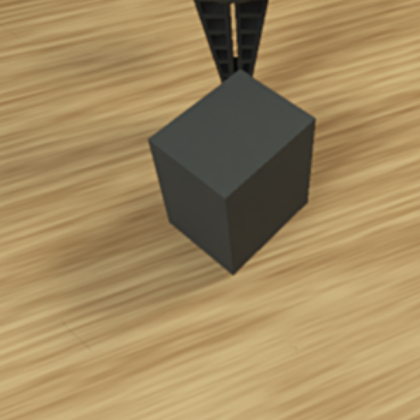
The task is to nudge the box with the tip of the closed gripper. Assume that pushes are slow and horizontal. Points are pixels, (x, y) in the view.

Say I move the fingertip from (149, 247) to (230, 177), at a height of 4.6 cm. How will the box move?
It slides along with almost no turn.
